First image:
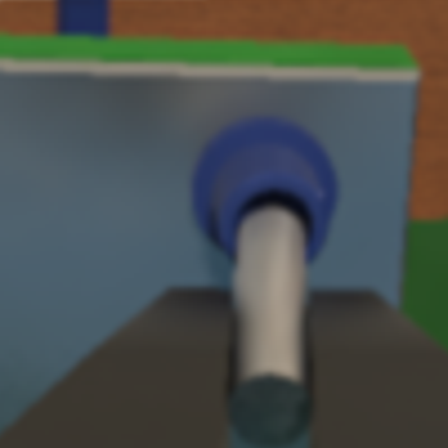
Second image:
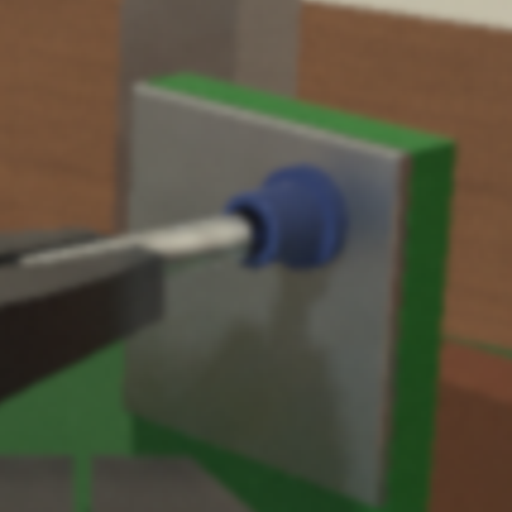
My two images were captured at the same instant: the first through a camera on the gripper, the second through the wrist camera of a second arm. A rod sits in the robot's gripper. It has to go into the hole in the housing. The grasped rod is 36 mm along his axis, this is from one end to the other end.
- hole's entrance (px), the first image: (274, 226)
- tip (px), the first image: (271, 239)
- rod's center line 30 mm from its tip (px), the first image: (270, 377)
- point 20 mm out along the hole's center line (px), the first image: (296, 309)
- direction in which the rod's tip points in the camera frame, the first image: [0.02, -0.32, 0.95]
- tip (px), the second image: (234, 237)
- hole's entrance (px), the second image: (247, 231)
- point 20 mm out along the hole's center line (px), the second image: (141, 259)
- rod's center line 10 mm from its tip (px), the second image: (177, 249)
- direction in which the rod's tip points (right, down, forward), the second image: [0.79, -0.18, 0.59]
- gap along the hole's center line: 0.20 cm
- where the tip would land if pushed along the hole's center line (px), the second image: (245, 234)
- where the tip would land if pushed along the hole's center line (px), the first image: (269, 232)
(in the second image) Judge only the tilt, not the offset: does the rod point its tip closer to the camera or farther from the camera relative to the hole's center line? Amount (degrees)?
closer, 4.9°
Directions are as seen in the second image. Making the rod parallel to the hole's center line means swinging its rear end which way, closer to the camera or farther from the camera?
closer
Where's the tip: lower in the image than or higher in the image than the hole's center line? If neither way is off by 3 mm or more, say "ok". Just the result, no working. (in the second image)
ok
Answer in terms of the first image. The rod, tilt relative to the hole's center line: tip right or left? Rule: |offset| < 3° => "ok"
right
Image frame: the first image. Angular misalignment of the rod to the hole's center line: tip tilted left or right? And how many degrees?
right, 5.1°
